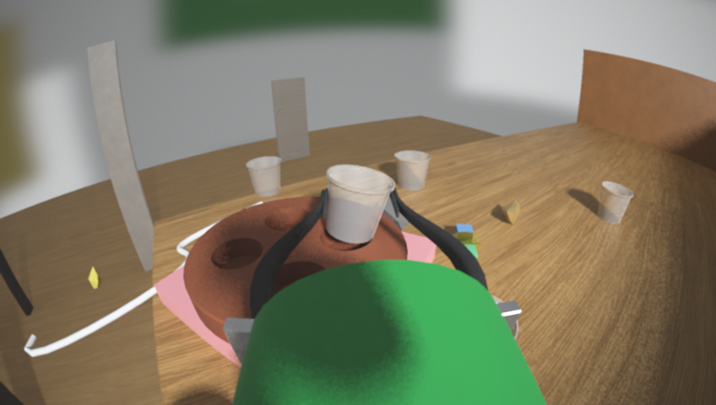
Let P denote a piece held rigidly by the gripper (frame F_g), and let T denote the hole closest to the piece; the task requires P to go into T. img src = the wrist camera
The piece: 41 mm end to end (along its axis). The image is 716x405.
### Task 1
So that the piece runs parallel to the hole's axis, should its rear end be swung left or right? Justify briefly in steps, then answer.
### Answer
Leading end at (350, 229)
30 mm back along its center line: (358, 191)
If it were straight, that would be at (348, 191)
The difference has a component of 9.6 px right
At about 1.5 px/mm, that's 9.6 / 1.5 = 6.4 mm
Its rear end leans asin(6.4 / 30) = 12° that way, so its leading end points left
Final answer: Left
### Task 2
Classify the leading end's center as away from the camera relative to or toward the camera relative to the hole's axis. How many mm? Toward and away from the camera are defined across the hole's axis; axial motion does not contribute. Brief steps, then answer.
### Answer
Leading end at (350, 229), hole at (346, 235)
Gap along the axis ≈ 3.8 mm
Pushed straight in, it lands at (350, 234)
Its miss has a component of 1.1 px away from the camera
Scale that way ≈ 0.75 px/mm
Offset = 1.1 / 0.75 = 1.5 mm
Final answer: 1.5 mm away
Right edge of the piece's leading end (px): (373, 233)
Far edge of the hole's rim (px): (346, 222)
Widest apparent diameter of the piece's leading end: 48 px
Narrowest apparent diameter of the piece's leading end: 24 px
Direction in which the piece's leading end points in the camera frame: [-0.19, 0.89, 0.41]
